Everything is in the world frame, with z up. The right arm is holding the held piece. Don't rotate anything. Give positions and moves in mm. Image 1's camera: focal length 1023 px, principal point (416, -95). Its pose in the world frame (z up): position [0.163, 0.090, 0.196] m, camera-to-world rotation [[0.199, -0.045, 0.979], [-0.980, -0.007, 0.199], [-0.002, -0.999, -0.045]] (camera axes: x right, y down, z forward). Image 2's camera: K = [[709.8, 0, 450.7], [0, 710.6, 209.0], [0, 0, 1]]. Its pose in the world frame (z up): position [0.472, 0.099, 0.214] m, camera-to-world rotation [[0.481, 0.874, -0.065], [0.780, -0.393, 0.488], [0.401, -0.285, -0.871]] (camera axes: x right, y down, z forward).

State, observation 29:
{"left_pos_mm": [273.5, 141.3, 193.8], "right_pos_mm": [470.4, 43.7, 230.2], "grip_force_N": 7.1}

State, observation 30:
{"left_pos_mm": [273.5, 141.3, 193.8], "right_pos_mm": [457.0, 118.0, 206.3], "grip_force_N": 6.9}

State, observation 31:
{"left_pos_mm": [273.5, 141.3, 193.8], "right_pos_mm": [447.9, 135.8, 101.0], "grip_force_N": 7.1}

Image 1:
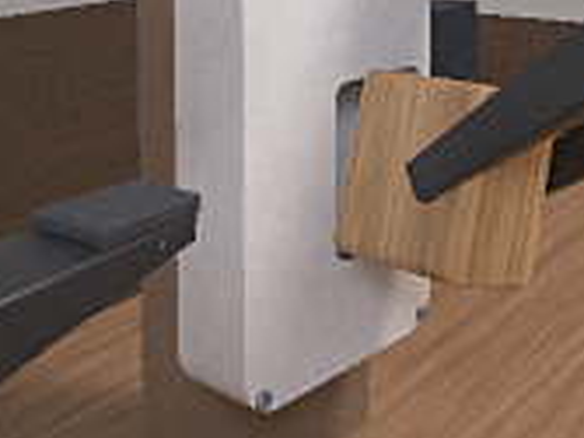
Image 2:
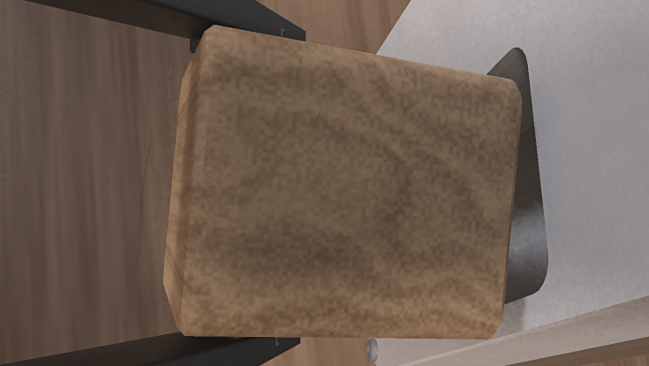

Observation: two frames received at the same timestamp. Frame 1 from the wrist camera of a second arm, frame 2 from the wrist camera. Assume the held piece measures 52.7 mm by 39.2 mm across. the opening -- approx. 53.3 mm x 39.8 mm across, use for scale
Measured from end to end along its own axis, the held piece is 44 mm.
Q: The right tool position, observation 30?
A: [457.0, 118.0, 206.3]
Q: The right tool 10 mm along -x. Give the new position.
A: [437.9, 135.8, 101.0]
